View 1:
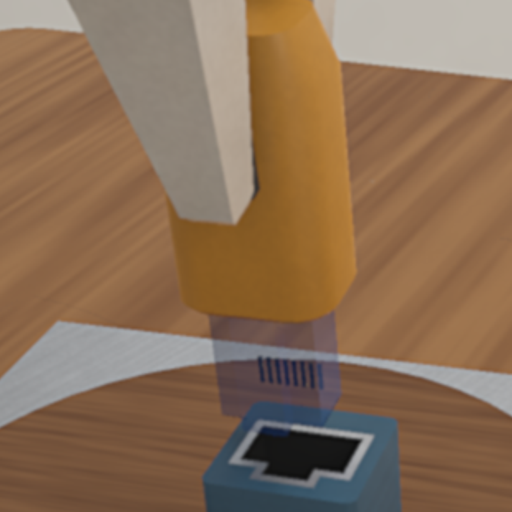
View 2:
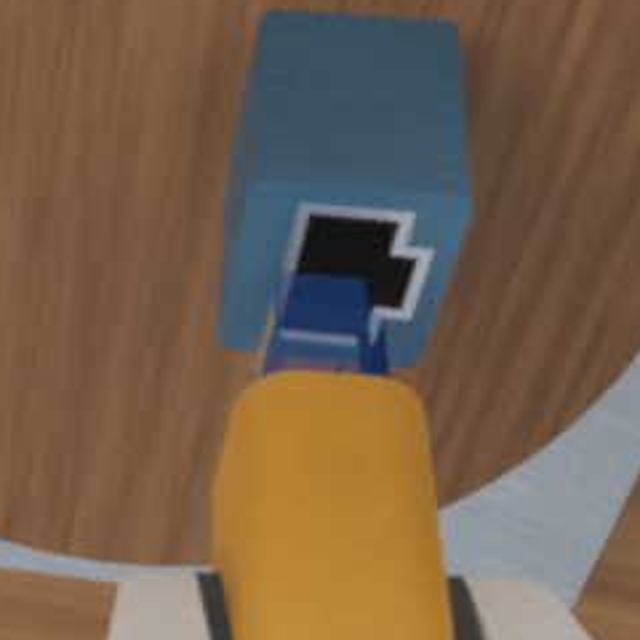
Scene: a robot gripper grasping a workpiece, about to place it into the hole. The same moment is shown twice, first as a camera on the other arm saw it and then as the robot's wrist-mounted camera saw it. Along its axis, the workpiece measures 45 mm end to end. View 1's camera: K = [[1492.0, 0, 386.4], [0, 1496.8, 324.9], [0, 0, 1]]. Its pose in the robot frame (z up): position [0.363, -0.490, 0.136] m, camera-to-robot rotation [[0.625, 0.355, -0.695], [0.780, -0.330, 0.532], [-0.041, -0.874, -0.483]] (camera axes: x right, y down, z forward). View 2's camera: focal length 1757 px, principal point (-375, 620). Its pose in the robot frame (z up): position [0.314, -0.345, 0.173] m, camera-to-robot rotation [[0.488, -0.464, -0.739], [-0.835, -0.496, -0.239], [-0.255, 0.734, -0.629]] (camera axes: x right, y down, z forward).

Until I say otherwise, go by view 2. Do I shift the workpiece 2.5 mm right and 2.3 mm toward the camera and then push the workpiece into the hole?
No. Tilt the workpiece's rear end 2.9° left, pivoting on its tip. Then make that move, and slide it straight in.
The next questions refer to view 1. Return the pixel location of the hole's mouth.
(302, 449)
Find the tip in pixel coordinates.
(282, 406)
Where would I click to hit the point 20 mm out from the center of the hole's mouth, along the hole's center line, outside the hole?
(288, 286)
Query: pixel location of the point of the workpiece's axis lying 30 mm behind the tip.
(254, 157)
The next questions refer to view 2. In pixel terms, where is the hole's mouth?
(337, 276)
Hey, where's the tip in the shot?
(305, 330)
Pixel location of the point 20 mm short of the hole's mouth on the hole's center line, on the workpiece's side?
(337, 437)
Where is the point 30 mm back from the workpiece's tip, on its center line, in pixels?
(322, 593)
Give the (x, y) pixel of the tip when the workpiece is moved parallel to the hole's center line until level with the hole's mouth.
(306, 300)
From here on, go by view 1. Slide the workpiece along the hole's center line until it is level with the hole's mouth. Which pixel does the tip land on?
(285, 436)
